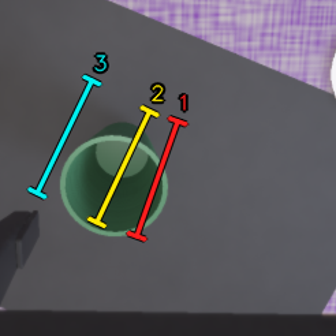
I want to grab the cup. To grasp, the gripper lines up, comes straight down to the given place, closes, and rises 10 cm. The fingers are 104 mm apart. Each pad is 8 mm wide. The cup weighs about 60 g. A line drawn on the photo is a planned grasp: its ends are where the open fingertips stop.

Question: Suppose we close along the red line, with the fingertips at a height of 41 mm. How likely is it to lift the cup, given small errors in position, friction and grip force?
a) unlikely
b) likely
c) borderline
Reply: a
